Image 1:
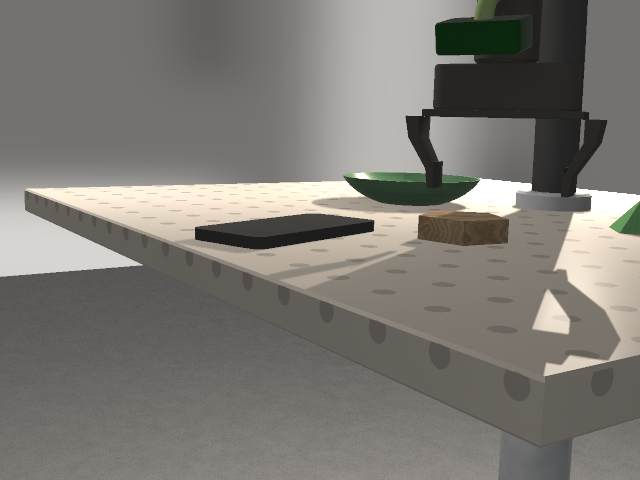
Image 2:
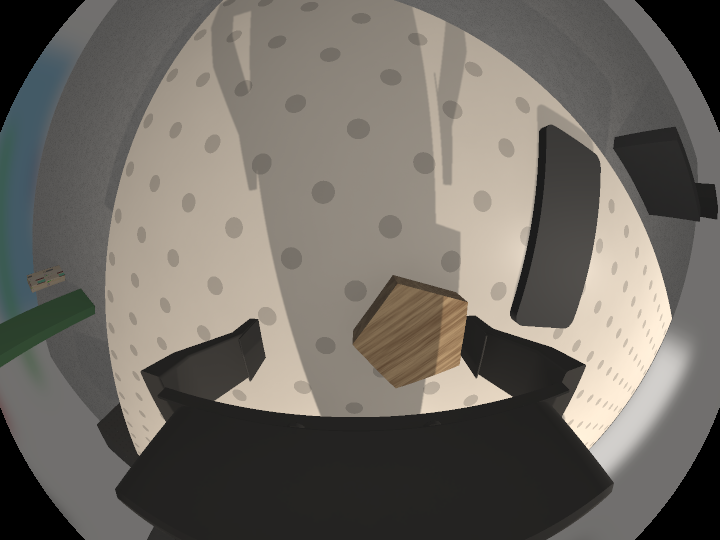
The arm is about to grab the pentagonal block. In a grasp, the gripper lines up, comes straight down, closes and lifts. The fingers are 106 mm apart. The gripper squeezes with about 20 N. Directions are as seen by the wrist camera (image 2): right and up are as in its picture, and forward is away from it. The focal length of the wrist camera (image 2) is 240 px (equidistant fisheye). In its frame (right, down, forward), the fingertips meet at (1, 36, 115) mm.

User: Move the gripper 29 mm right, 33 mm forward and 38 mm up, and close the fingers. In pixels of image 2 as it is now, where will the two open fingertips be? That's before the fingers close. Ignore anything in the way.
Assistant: (324, 267) and (483, 265)

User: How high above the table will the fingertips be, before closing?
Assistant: 4 mm

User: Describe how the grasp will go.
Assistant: A finger catches its edge, and pushes it aside.
